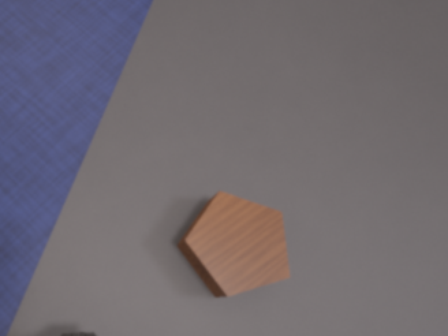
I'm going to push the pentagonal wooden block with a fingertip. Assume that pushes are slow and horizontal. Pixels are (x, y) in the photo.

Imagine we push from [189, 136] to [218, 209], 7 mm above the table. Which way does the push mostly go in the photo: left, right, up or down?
down

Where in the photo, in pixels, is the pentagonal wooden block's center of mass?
[233, 245]

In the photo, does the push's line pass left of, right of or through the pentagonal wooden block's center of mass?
Through it

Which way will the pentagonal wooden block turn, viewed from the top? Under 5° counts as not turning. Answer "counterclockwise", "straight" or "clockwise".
straight
